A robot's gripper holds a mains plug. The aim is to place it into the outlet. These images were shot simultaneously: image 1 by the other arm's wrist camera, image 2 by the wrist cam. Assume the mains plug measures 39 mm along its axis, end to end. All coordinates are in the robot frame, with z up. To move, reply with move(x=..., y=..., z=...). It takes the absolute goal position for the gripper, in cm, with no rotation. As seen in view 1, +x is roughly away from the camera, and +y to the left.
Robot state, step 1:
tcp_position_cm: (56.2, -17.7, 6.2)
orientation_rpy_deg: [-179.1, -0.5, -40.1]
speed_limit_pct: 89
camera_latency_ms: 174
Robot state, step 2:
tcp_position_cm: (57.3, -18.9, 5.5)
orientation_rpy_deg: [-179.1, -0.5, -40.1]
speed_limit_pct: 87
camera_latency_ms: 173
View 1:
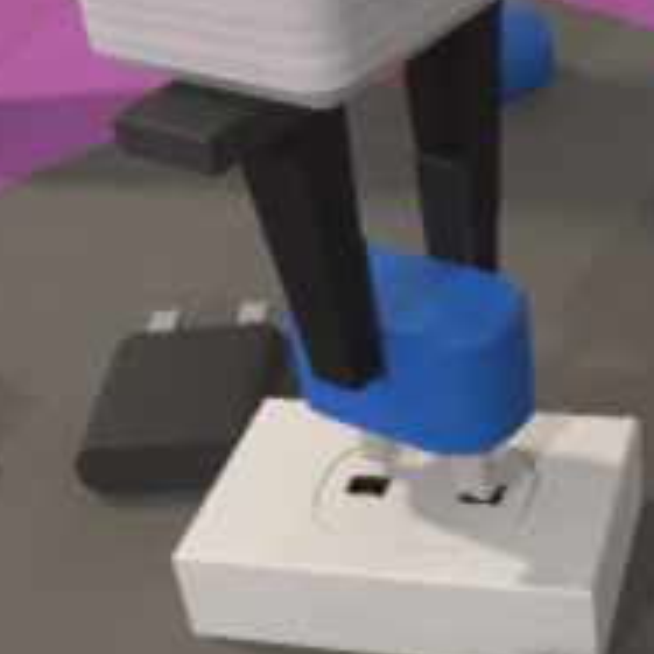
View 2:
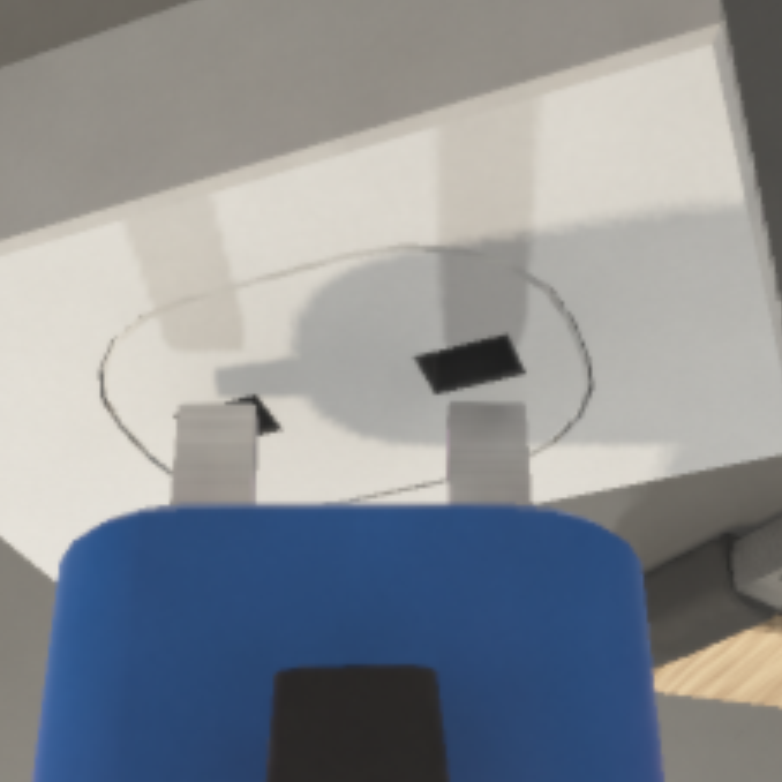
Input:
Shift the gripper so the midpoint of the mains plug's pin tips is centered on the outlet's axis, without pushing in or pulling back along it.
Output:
move(x=57.2, y=-18.8, z=5.5)
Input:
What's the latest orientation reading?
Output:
[-179.1, -0.5, -40.1]
